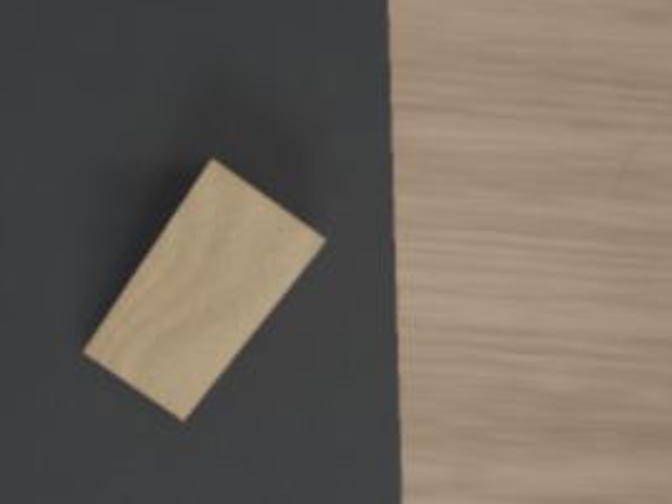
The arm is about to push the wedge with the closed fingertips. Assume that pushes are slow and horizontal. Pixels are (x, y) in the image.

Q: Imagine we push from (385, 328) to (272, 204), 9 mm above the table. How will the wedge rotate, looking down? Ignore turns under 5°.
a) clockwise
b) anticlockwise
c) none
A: b
